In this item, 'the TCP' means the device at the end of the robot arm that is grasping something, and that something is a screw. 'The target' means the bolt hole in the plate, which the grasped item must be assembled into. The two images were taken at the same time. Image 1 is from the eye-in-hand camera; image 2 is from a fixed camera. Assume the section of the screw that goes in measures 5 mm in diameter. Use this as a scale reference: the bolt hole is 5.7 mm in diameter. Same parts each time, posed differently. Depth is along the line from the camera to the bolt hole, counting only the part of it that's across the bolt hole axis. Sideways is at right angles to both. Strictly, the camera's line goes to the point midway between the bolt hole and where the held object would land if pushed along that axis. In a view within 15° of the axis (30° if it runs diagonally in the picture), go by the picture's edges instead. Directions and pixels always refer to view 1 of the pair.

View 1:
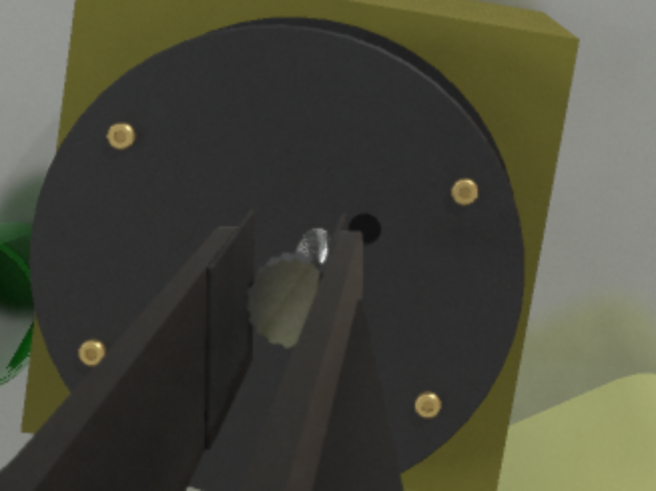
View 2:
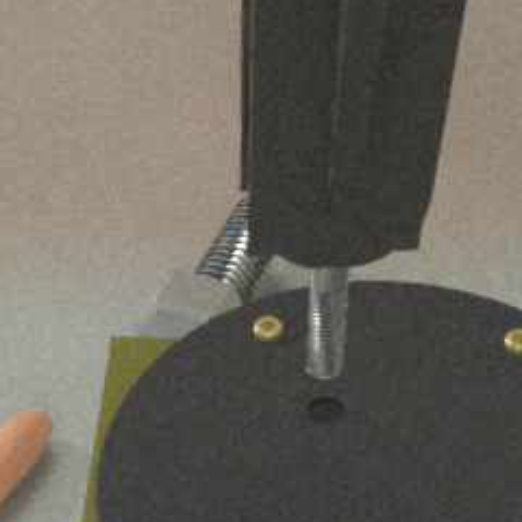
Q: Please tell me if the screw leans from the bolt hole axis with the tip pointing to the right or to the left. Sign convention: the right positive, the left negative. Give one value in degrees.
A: -1
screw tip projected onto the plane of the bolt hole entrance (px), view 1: (327, 217)

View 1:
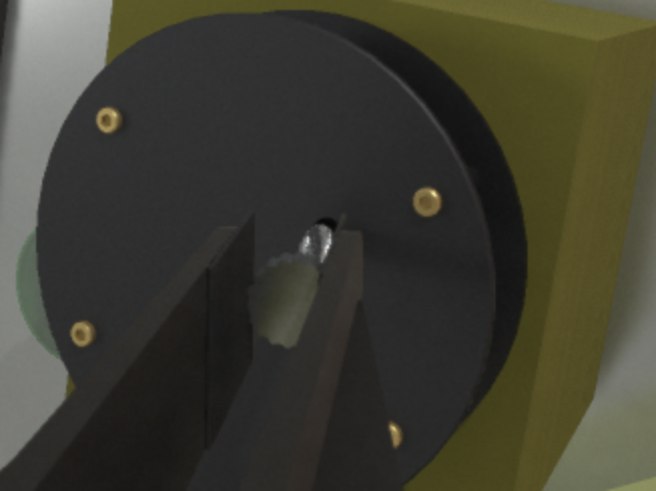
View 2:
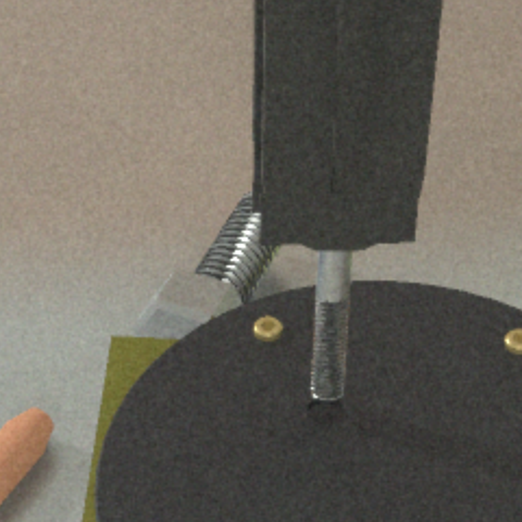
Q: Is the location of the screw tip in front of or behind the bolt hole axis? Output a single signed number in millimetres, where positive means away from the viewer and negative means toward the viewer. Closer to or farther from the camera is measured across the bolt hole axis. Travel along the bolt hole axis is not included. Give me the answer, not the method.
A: -0.2
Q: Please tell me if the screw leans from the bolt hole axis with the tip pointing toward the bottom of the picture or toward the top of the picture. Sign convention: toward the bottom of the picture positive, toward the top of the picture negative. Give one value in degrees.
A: -11
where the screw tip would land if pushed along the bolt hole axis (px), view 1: (329, 234)

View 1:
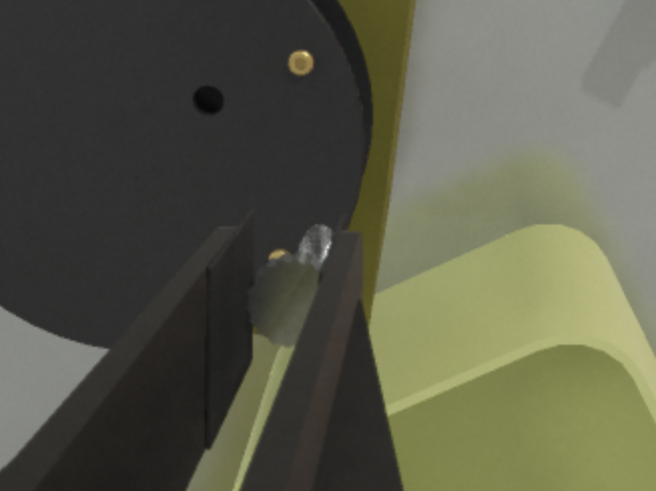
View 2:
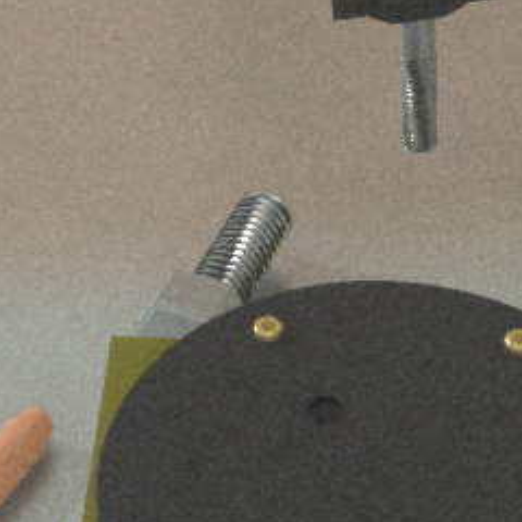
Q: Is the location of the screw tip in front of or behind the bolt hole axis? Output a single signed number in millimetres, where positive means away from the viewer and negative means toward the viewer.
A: 1.2
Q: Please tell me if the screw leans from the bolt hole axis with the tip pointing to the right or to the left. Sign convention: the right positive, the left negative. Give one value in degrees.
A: 3
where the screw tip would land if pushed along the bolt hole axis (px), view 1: (340, 174)

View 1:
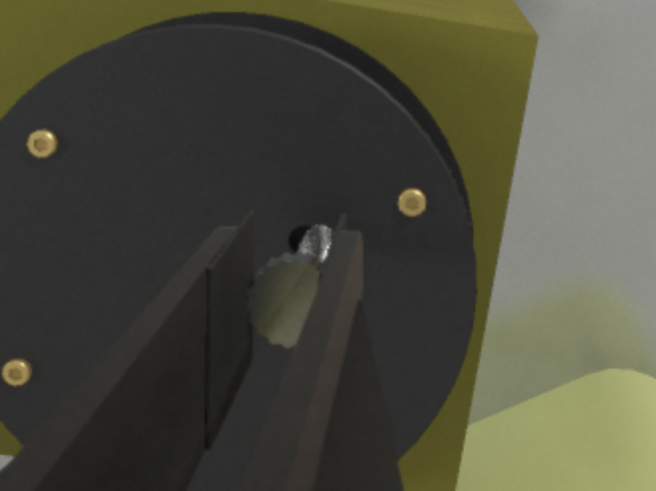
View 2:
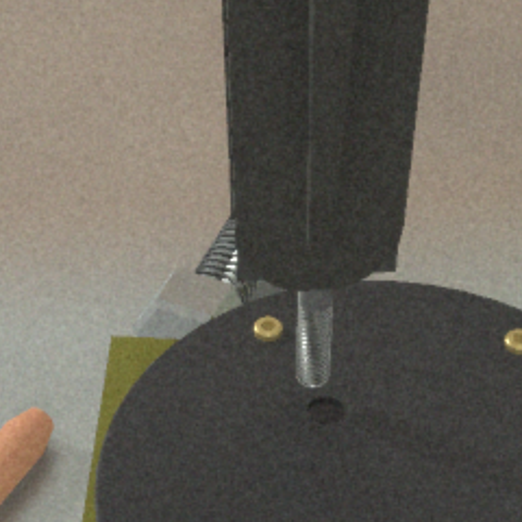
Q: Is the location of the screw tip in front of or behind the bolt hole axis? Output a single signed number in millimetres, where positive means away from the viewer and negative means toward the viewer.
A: -2.8
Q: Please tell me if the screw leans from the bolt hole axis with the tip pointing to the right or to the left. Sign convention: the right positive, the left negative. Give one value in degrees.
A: 1
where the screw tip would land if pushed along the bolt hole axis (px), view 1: (323, 230)
